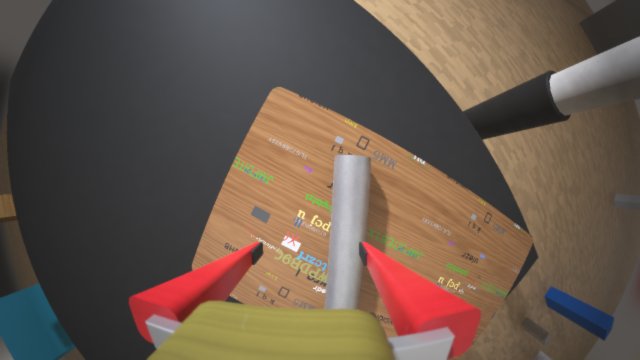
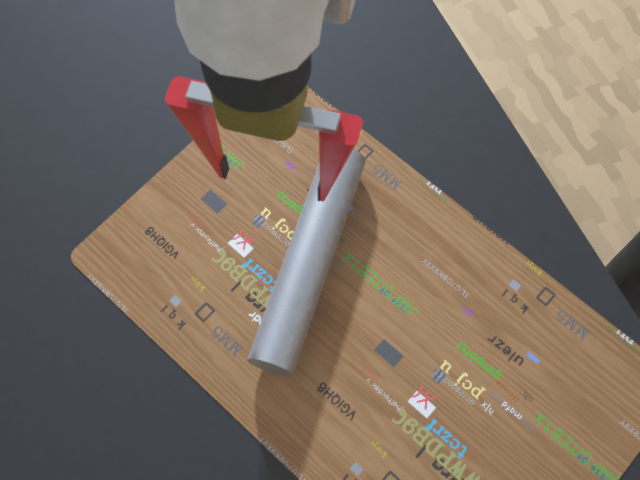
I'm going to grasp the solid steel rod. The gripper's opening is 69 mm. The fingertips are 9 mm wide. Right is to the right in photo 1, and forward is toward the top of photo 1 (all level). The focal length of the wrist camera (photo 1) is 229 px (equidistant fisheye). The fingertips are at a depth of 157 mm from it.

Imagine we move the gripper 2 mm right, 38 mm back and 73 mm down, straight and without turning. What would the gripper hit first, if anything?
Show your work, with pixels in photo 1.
Path of the gripper's tip: [310, 249] to [316, 261]
Height above the table: 84 mm to 11 mm
After 55 mm, a finger hits the solid steel rod at [352, 253].
Answer: The solid steel rod

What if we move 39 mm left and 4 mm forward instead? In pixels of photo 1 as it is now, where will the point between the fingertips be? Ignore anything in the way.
[256, 241]

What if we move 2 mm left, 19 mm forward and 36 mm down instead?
[309, 214]
